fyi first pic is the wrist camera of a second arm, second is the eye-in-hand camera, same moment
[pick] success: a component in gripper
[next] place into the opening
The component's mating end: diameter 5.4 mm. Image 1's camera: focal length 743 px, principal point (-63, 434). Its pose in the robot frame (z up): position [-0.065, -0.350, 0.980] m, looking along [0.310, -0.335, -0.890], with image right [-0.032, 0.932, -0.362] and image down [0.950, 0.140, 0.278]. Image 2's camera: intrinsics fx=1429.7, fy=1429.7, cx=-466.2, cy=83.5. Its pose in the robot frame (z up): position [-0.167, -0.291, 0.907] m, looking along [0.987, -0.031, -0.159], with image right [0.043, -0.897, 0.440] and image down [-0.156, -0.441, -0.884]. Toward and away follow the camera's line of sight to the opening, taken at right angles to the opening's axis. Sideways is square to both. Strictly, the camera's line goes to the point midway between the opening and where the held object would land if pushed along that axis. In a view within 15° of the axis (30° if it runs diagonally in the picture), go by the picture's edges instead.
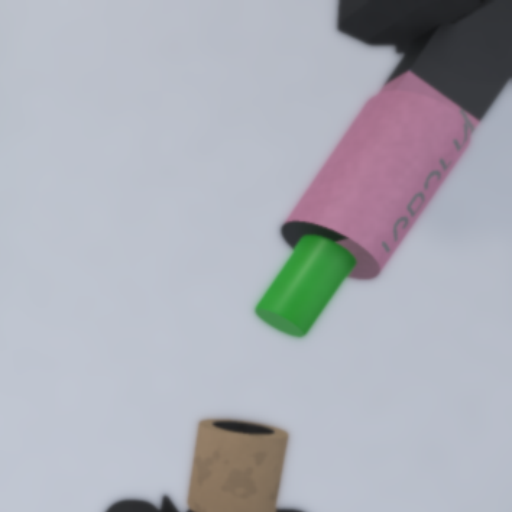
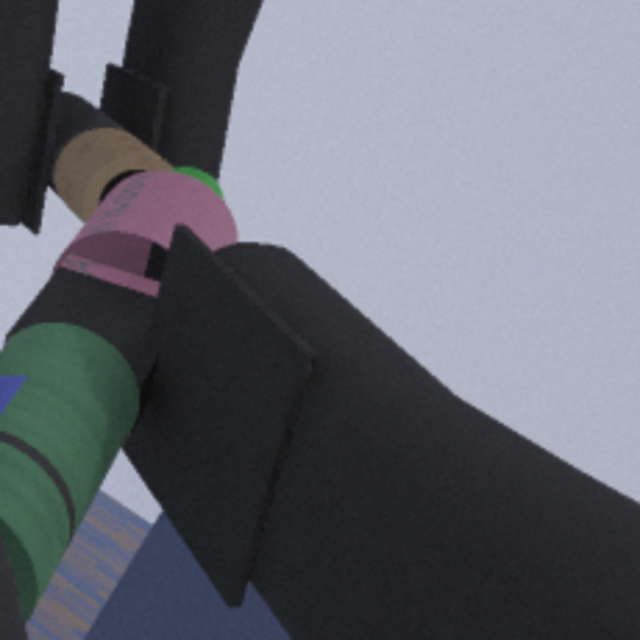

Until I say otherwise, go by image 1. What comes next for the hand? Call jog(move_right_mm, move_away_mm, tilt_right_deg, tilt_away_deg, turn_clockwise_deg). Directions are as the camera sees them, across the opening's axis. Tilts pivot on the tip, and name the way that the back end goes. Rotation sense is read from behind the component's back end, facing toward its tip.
jog(-1.6, 3.5, -24, -20, 0)
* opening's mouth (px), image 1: (243, 427)
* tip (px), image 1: (278, 323)
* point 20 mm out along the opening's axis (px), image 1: (276, 225)
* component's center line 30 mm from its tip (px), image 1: (472, 42)
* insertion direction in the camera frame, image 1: [-0.06, 0.97, 0.24]
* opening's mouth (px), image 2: (134, 202)
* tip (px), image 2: (188, 198)
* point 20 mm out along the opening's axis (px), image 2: (225, 284)
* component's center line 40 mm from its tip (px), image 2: (43, 422)
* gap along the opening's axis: 11.0 mm
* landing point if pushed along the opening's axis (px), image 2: (141, 160)
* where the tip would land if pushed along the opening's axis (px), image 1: (259, 436)
